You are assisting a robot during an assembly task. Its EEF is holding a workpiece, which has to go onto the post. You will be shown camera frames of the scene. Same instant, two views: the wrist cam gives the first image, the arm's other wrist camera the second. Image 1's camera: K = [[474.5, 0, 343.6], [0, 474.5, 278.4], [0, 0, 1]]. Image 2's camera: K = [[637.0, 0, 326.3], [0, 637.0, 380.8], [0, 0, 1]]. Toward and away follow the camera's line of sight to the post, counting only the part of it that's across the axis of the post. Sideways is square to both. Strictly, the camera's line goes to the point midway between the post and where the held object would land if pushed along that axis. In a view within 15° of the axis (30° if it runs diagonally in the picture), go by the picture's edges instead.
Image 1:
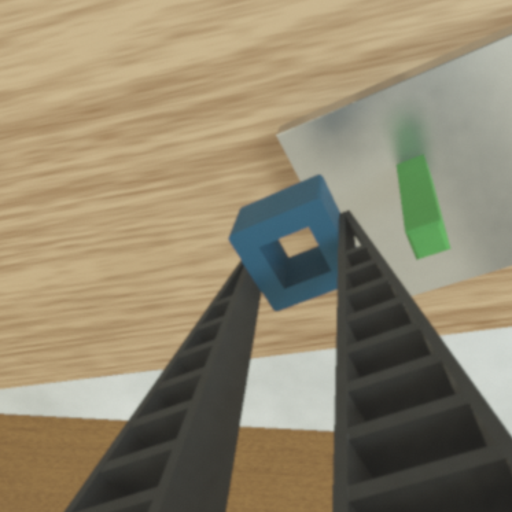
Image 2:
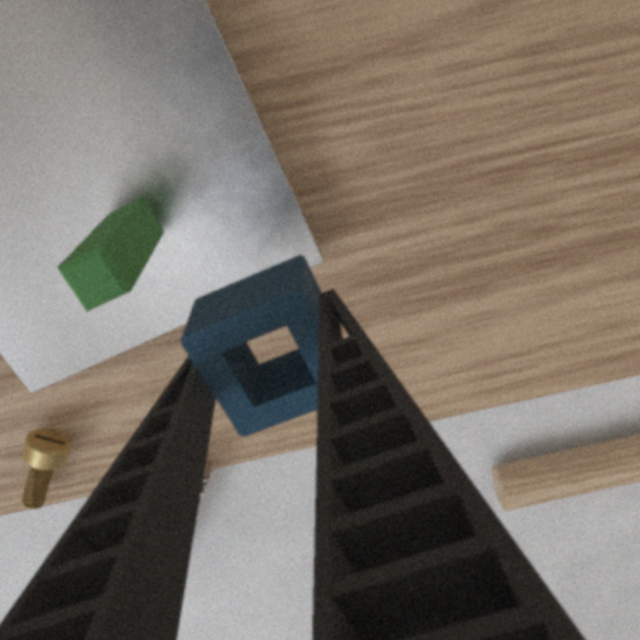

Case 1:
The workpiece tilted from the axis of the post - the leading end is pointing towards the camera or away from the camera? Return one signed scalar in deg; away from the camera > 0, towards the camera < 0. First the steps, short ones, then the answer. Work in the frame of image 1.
Leading end at (299, 229)
10 mm back along its center line: (297, 245)
If it were straight, that would be at (295, 248)
The difference has a component of 2.4 px towards the camera
At about 3.06 px/mm, that's 2.4 / 3.06 = 0.8 mm
Its rear end leans asin(0.8 / 10) = 5° that way, so its leading end points away from the camera
=> 5

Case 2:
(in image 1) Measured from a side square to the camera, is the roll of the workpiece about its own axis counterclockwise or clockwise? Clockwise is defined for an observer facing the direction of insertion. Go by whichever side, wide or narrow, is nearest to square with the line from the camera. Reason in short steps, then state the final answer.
Across its leading end, its midline runs from (260, 245) to (340, 212)
Square to the camera, that would run from (254, 223) to (343, 235)
So it's rolled about 33° counterclockwise
=> Counterclockwise

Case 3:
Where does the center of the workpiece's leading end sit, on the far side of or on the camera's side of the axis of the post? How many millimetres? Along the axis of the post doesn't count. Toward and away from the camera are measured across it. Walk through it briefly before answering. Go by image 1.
Image 1: leading end at (299, 229), post at (428, 242)
Image 2: leading end at (273, 327), post at (93, 281)
Let g be the gap along the axis, d the offset away from image 1's camera, and s the offset to the right in image 1
s ≈ -39.1 mm
In image 1 it looks -11.5 mm out along the axis: 0.55 g + 0.81 d + 0.19 s = -11.5
In image 2 it looks -14.6 mm out along the axis: 0.41 g - 0.66 d + 0.63 s = -14.6
Solving: g = 7.8 mm, d = -10.3 mm
=> 10.3 mm to the camera's side

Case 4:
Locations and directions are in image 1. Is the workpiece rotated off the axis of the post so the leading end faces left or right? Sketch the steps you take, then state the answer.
Leading end at (299, 229)
10 mm back along its center line: (297, 245)
If it were straight, that would be at (295, 248)
The difference has a component of 2.1 px right
At about 3.61 px/mm, that's 2.1 / 3.61 = 0.6 mm
Its rear end leans asin(0.6 / 10) = 3° that way, so its leading end points left
=> Left
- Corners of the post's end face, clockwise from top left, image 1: (410, 235), (438, 226), (446, 249), (419, 258)
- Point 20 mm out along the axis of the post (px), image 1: (436, 281)
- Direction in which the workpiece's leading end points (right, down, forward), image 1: [-0.02, -0.54, 0.84]
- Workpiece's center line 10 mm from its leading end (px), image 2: (271, 349)
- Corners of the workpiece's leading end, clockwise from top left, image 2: (191, 299), (303, 252), (351, 352), (247, 392)
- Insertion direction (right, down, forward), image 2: [-0.08, -0.46, 0.88]
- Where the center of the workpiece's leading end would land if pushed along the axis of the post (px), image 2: (273, 313)
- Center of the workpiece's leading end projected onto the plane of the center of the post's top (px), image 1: (302, 215)
